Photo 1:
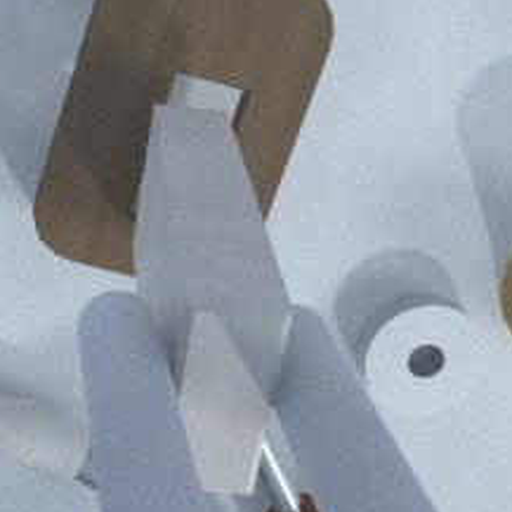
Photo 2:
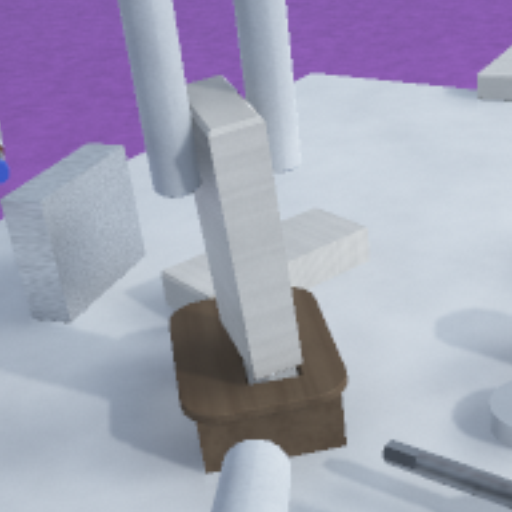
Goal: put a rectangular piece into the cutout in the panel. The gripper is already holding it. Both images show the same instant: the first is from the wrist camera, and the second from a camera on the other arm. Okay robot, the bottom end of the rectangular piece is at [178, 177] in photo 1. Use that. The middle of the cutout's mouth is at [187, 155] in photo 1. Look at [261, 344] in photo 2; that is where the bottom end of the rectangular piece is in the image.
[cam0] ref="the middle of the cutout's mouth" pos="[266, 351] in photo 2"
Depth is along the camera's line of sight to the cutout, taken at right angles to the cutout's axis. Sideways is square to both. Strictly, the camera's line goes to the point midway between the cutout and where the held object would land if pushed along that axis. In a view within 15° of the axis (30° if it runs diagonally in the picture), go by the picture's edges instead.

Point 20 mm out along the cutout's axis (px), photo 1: [205, 186]
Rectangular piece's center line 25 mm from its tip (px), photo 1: [189, 235]
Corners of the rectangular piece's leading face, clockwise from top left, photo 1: [158, 108], [219, 114], [196, 243], [139, 237]
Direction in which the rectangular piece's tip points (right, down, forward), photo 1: [0.07, -0.39, 0.92]
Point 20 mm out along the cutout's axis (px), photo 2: [257, 290]
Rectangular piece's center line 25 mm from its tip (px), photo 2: [247, 272]
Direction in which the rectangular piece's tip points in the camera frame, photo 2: [0.10, 0.79, 0.61]
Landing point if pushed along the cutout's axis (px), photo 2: [262, 358]
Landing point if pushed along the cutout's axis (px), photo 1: [174, 170]
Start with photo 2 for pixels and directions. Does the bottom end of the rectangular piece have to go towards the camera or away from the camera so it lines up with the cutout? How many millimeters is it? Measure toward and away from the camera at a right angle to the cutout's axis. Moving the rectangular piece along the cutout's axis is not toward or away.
3.9 mm away
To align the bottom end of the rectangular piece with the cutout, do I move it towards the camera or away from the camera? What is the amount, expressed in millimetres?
3.9 mm away
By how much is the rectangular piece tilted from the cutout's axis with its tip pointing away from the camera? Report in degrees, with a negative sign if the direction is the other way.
8
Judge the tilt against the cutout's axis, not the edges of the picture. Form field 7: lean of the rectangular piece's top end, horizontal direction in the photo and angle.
Left, 2°
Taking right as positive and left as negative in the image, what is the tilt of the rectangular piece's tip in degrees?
2°
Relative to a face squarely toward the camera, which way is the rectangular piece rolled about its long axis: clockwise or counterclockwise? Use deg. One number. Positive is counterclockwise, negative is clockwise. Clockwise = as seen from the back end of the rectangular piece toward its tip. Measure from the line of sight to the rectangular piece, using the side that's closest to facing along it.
14
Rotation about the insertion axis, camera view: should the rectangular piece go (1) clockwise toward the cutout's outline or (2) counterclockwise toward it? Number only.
1
